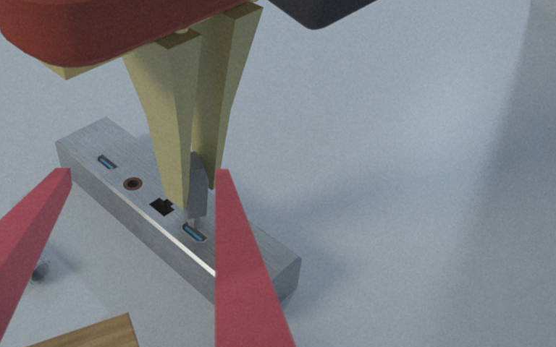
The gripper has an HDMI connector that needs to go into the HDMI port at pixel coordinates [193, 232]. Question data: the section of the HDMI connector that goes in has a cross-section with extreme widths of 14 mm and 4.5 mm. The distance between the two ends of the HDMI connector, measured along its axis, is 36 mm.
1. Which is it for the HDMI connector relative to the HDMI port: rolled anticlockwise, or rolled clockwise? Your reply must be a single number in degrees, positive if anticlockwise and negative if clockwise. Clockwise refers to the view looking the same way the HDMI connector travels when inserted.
-26
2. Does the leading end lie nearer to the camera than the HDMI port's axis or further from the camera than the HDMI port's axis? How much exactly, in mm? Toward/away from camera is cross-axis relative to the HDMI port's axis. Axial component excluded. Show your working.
Leading end at [190, 218], HDMI port at [193, 232]
Gap along the axis ≈ 0.6 mm
Pushed straight in, it lands at [190, 219]
Its miss has a component of 13.0 px further from the camera
Scale that way ≈ 1.55 px/mm
Offset = 13.0 / 1.55 = 8.4 mm
Answer: 8.4 mm further
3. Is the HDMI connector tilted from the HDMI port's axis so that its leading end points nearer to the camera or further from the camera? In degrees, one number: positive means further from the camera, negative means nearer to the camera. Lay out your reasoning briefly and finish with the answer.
Leading end at [190, 218]
30 mm back along its center line: [192, 170]
If it were straight, that would be at [189, 172]
The difference has a component of 2.8 px further from the camera
At about 1.48 px/mm, that's 2.8 / 1.48 = 1.9 mm
Its tail end leans asin(1.9 / 30) = 4° that way, so its leading end points nearer to the camera
Answer: -4
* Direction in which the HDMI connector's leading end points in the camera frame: [-0.06, 0.81, 0.59]
